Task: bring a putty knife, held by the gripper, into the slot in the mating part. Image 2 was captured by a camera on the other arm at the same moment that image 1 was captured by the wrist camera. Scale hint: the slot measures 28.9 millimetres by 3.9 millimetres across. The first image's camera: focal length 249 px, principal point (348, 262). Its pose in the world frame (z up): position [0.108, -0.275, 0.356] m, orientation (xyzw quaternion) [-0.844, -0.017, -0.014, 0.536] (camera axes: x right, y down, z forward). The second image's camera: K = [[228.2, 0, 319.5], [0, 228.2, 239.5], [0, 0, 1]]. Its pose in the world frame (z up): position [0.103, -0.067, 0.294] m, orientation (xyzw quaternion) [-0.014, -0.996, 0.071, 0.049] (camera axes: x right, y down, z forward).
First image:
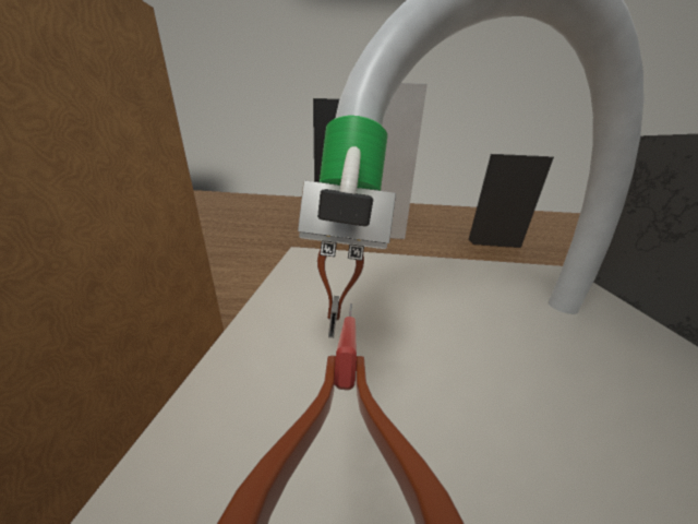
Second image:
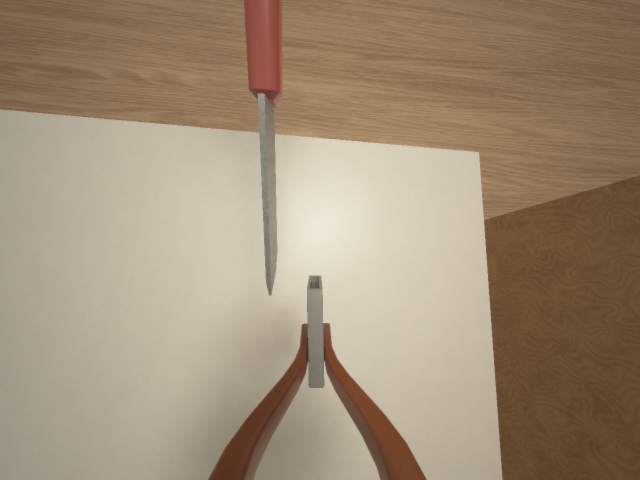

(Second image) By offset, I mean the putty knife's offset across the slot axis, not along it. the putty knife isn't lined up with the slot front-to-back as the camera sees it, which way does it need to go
back, away from the camera
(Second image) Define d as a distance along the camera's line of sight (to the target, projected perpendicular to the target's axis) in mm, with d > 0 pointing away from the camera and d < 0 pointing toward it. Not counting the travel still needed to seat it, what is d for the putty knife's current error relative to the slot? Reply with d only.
-13
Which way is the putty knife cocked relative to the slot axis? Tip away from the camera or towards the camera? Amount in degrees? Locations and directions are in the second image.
19.2 degrees away
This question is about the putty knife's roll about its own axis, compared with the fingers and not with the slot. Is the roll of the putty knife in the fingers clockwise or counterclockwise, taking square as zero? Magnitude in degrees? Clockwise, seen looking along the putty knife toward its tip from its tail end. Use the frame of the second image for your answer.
2.6 degrees clockwise
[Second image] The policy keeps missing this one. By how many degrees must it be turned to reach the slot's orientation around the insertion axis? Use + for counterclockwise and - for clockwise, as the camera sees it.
-4.5°
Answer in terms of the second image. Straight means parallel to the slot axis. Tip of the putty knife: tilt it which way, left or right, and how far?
1.5° to the right
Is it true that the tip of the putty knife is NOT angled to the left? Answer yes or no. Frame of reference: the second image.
no
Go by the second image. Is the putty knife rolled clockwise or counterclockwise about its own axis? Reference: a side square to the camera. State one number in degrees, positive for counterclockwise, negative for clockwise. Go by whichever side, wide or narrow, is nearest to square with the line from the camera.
-6.8
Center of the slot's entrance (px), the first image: (332, 324)
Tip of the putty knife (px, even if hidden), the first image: (350, 315)
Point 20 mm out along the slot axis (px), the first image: (331, 335)
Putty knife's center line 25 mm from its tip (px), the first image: (350, 319)
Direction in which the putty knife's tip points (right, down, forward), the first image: [0.02, 0.07, 1.00]
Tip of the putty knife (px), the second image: (272, 281)
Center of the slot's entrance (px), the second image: (314, 281)
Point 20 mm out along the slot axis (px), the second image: (314, 240)
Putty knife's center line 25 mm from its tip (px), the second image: (271, 225)
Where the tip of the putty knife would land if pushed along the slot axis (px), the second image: (273, 289)
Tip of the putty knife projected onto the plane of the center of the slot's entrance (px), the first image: (350, 314)
